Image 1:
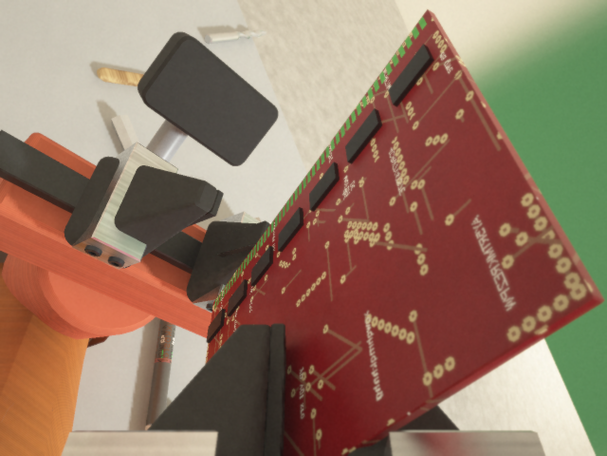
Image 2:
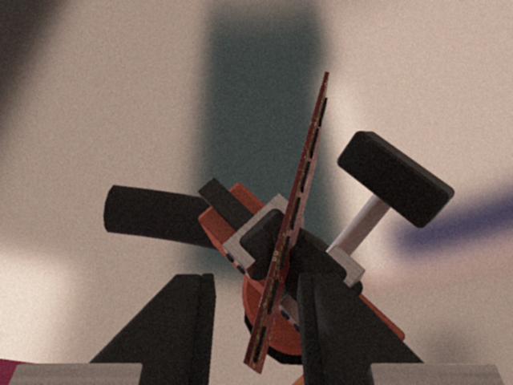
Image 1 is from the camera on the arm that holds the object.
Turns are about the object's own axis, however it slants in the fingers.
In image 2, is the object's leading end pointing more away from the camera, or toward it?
Toward

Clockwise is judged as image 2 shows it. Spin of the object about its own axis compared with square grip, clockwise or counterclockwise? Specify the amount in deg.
Counterclockwise, 30°

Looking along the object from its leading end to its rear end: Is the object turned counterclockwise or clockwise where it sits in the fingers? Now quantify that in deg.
Counterclockwise, 30°

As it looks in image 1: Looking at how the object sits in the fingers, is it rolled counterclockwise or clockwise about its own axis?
Clockwise
